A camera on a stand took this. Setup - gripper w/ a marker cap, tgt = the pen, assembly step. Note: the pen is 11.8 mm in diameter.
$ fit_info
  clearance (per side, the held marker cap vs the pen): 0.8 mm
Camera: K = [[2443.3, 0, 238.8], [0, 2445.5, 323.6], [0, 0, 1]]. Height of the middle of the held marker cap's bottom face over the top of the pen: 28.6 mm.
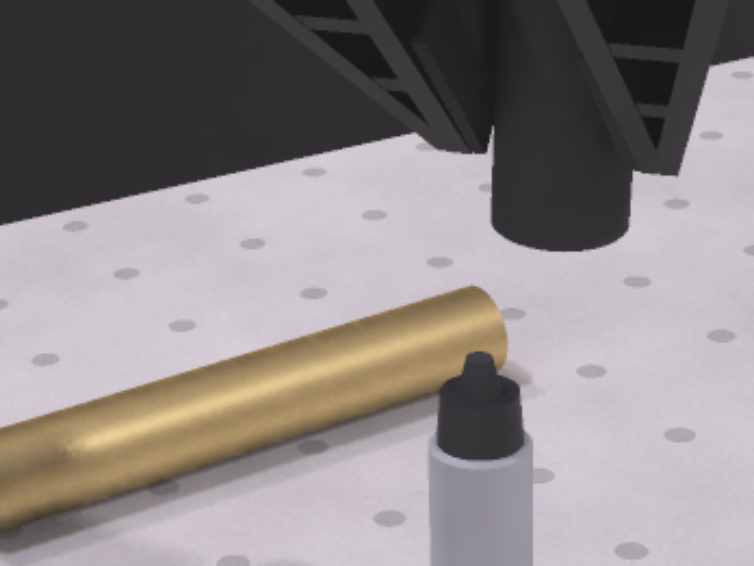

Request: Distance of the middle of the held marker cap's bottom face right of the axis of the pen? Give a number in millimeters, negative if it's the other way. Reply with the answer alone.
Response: +10.0
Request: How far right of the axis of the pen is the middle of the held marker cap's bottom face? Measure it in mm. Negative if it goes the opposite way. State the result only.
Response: +10.0
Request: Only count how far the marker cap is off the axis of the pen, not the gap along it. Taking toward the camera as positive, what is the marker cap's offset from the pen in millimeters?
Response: 22.2 mm
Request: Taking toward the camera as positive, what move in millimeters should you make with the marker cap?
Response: -22.2 mm
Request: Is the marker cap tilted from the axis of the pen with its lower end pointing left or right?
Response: left
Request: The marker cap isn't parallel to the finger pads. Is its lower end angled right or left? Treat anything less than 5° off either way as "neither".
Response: neither
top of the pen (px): (479, 357)
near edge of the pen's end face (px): (479, 363)
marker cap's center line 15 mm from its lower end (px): (565, 104)
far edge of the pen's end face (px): (479, 351)
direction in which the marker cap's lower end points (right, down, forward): [0.02, 0.89, 0.45]
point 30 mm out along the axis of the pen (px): (476, 143)
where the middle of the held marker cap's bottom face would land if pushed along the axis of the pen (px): (558, 438)
